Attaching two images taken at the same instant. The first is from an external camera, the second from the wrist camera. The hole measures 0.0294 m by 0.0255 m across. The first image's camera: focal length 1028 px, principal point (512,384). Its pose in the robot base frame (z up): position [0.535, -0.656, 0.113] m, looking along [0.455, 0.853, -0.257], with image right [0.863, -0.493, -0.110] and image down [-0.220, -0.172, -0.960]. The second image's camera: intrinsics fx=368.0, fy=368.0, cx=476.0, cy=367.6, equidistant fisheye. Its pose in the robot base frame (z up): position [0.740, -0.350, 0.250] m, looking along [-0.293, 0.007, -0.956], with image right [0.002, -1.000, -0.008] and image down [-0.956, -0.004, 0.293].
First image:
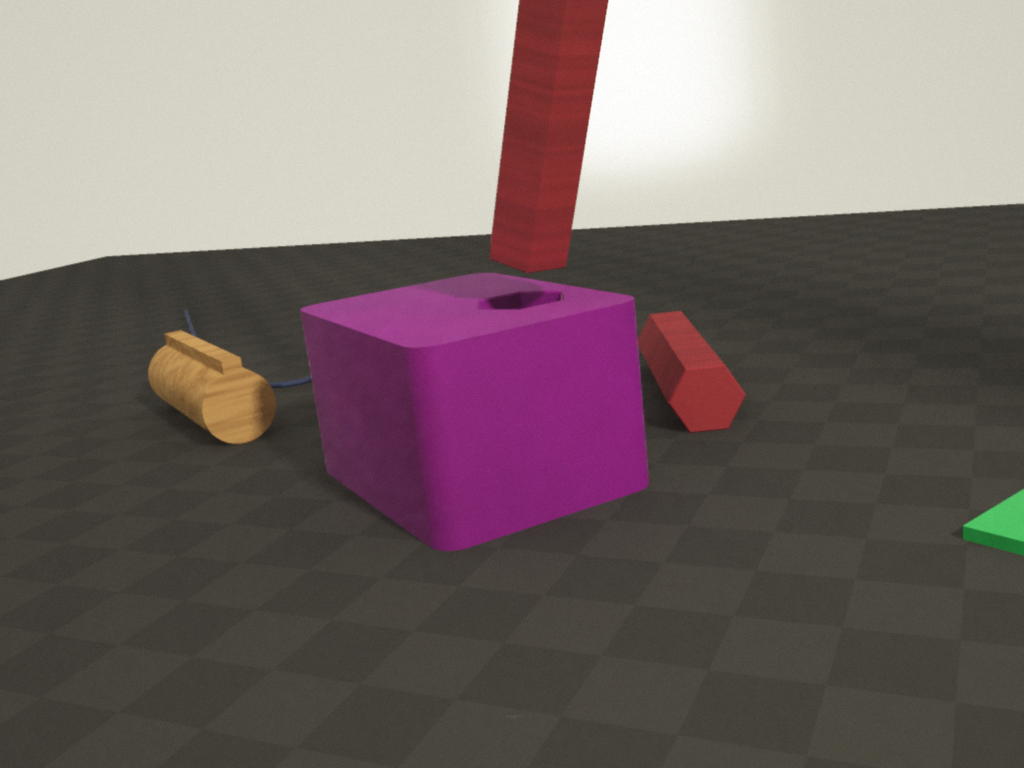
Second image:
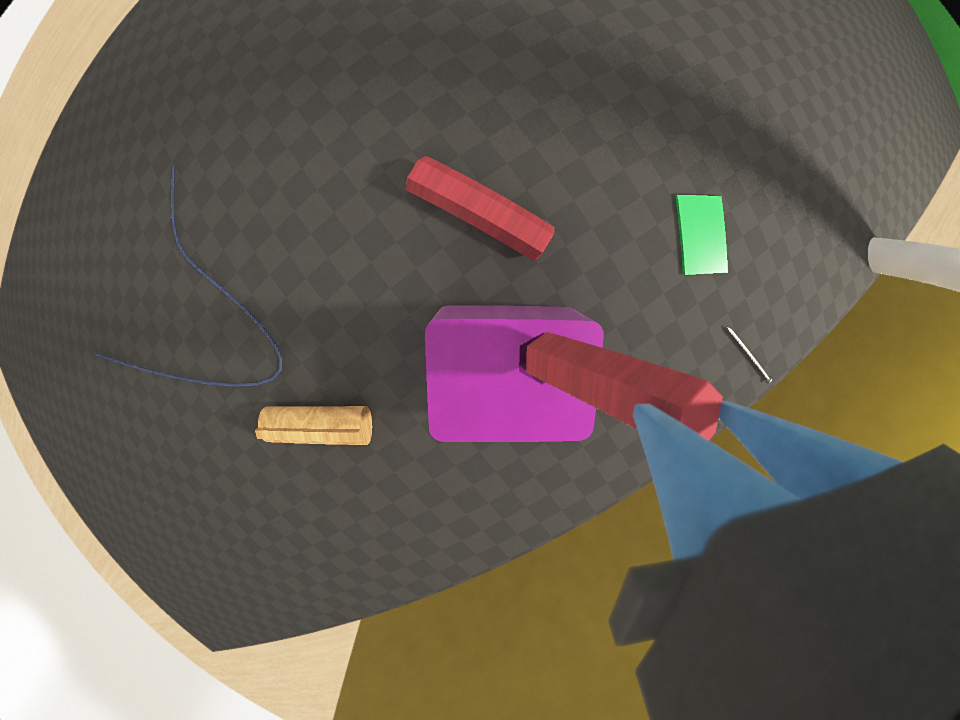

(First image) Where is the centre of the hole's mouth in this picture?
(520,299)
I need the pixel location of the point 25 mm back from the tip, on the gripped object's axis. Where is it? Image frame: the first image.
(538,177)
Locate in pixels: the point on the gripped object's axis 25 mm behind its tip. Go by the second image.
(574,368)
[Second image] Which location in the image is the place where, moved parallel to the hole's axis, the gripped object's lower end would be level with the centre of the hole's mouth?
(541,350)
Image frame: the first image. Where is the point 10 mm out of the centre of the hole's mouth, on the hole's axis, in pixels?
(516,267)
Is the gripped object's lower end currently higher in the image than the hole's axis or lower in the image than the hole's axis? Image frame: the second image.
Higher
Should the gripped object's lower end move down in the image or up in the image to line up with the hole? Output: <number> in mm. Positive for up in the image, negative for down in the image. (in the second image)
-4.7
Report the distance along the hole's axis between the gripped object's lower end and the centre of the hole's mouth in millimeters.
13.1 mm
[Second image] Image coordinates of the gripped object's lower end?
(545,357)
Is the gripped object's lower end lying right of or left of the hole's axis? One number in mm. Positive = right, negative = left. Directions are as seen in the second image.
-0.8
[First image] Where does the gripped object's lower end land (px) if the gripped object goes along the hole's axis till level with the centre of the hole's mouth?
(531,296)
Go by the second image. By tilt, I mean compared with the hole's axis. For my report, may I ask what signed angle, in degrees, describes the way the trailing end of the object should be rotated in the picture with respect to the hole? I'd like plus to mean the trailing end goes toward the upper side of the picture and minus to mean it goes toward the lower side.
-2°
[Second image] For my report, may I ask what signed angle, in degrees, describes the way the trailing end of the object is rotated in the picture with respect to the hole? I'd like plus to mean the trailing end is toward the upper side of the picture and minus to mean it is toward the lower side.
+2°
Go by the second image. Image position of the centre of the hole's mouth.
(542,359)
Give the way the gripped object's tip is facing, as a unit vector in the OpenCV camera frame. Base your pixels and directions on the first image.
[-0.12, 0.84, 0.54]
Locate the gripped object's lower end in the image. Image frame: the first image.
(527,254)
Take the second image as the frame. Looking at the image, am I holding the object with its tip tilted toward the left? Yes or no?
Yes
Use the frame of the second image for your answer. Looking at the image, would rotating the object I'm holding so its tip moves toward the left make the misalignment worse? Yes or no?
Yes
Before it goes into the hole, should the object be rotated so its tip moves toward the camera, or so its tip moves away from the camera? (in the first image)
It should be rotated so its tip moves toward the camera.
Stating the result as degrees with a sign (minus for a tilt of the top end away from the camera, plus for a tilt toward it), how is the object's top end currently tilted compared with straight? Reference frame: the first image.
+18°
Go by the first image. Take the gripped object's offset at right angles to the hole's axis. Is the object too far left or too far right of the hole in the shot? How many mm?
Right, 3.7 mm
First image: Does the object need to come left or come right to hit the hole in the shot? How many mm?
Left, 3.7 mm
